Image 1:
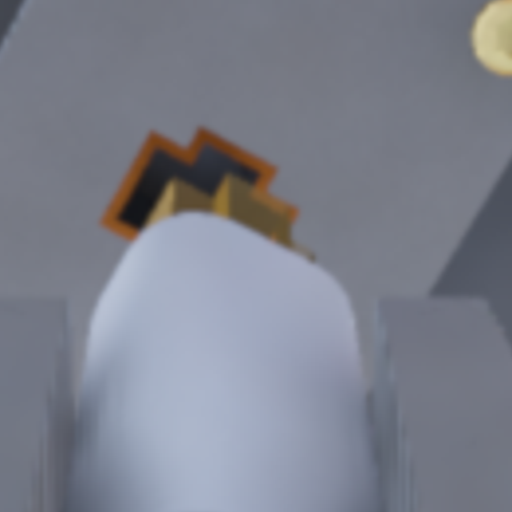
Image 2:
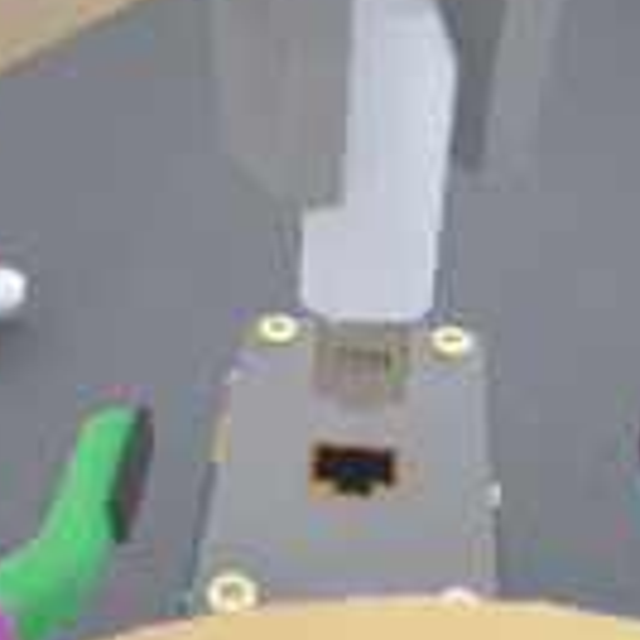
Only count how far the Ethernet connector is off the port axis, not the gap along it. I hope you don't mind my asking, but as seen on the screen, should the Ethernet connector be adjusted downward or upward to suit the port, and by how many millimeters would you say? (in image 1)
Downward, 1.9 mm
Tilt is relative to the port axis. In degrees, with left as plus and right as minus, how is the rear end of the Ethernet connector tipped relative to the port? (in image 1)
+3°
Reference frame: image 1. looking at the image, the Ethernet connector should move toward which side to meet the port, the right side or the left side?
the left side
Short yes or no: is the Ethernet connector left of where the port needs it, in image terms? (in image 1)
No
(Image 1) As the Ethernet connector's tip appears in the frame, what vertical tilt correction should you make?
Tip tilted down
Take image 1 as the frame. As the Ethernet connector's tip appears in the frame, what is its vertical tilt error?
Tip tilted up
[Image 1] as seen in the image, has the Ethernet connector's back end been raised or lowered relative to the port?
it's been lowered.
